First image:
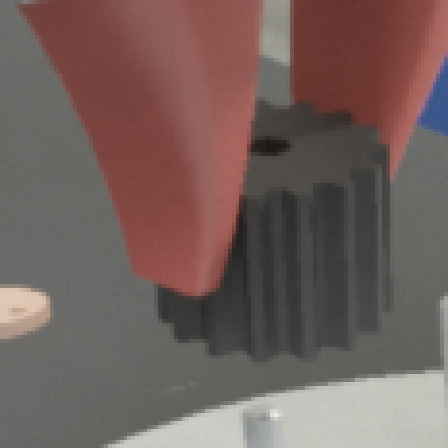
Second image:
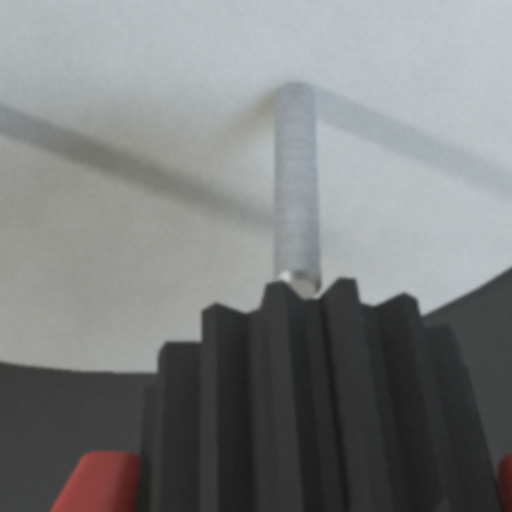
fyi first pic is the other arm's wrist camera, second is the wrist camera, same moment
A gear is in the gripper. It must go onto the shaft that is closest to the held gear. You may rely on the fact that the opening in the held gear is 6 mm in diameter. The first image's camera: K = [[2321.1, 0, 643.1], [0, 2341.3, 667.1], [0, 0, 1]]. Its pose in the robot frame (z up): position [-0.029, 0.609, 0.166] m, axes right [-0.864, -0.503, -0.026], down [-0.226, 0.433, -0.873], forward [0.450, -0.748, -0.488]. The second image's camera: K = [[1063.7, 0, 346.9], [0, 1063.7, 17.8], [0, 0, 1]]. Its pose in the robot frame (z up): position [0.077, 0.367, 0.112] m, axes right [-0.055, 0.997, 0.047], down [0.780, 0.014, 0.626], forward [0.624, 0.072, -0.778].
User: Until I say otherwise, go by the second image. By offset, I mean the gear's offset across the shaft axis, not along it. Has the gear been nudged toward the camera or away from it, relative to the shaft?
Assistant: Toward it
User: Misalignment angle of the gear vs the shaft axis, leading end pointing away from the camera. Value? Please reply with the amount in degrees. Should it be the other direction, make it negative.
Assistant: 7
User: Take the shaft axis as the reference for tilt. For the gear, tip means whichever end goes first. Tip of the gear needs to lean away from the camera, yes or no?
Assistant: No
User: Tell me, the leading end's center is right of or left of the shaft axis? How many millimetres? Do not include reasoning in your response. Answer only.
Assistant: 0.9 mm right
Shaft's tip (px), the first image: (260, 409)
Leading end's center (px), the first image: (275, 307)
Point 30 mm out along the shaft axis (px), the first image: (237, 205)
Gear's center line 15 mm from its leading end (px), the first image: (270, 207)
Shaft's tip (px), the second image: (297, 290)
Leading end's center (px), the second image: (307, 393)
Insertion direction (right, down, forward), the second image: [-0.05, -0.63, 0.78]
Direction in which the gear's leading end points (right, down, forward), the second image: [-0.11, -0.52, 0.84]
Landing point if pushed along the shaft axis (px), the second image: (305, 260)
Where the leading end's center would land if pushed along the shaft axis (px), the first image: (287, 417)
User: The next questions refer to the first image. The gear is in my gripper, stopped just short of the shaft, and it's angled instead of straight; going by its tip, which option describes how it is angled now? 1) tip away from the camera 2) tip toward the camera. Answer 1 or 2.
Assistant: 1
